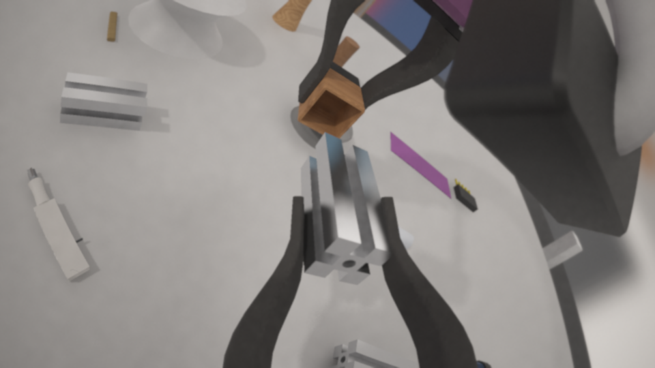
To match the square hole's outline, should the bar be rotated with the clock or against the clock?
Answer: with

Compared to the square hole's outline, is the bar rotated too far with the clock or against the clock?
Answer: against

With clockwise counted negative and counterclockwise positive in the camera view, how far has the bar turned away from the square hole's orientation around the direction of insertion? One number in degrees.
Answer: +5°

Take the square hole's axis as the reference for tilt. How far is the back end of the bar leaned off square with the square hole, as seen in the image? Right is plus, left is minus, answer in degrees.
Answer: 4°

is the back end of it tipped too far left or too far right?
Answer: right

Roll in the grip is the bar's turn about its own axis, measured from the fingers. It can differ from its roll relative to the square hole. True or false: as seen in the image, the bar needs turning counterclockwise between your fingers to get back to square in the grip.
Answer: True

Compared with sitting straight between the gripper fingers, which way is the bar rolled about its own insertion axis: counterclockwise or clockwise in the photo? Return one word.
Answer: clockwise

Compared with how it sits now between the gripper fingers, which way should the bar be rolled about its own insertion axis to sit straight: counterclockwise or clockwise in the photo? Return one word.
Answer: counterclockwise

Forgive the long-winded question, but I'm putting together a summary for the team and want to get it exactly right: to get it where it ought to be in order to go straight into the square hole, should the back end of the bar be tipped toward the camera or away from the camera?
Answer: Away

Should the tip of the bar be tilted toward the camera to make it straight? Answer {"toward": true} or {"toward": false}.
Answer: {"toward": true}

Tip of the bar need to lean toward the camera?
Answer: Yes
